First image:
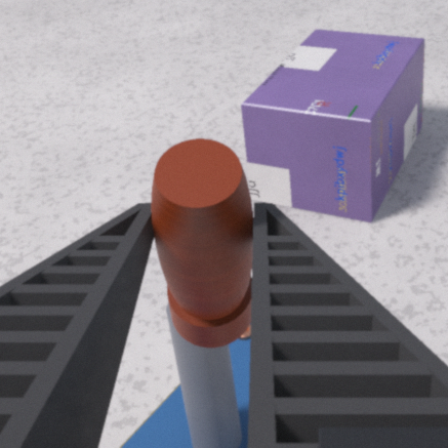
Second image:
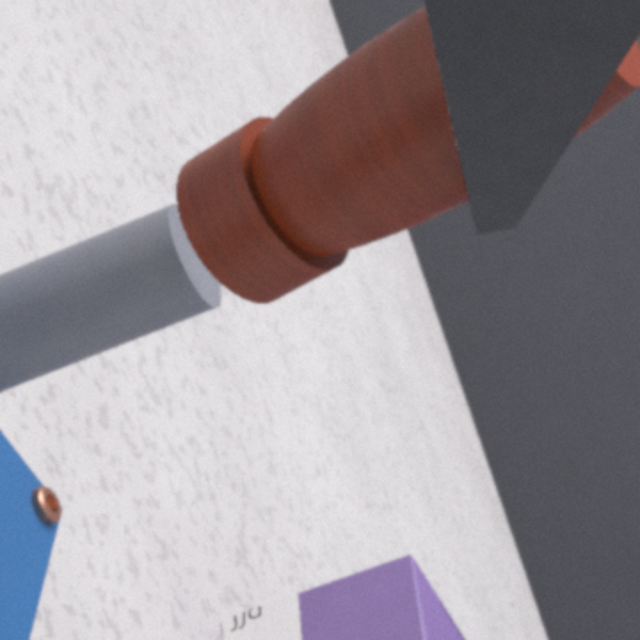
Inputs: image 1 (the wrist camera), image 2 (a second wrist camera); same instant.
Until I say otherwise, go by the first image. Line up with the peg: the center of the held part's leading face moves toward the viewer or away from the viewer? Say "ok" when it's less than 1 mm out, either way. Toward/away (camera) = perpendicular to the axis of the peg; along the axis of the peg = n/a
Away

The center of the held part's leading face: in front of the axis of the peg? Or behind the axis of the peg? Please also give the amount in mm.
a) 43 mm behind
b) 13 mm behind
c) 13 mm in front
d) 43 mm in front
c

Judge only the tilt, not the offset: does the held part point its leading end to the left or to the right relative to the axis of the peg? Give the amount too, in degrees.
1 degree left

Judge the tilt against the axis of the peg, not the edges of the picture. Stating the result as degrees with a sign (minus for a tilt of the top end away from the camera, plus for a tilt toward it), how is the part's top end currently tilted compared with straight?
+20°

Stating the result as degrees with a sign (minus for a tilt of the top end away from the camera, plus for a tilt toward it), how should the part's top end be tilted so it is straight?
-20°

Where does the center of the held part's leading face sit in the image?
(212, 309)

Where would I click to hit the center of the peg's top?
(194, 306)

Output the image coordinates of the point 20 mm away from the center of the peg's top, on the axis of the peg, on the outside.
(183, 243)

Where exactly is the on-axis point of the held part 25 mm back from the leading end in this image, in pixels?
(206, 252)

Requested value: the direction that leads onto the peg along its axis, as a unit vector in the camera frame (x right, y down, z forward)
[0.08, 0.86, 0.50]

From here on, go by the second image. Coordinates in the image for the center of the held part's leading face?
(233, 231)

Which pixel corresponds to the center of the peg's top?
(195, 256)

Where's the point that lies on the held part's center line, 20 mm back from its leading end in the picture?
(361, 156)

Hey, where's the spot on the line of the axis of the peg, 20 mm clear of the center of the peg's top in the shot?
(334, 200)

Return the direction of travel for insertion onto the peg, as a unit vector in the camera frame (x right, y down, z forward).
[-0.93, 0.33, 0.15]

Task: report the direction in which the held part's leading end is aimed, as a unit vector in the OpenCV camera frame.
[-0.82, 0.30, 0.48]

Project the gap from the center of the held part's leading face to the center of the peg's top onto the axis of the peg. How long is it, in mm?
9 mm

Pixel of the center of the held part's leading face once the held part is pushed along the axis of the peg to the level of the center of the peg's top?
(164, 259)

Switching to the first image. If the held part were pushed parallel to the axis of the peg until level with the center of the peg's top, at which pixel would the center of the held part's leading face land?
(216, 339)

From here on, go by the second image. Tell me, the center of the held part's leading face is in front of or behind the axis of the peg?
In front

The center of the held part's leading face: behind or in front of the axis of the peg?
In front

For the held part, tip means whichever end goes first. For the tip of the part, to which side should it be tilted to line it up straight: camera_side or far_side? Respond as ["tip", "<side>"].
["tip", "camera_side"]

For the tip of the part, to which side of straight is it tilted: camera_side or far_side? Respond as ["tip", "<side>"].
["tip", "far_side"]
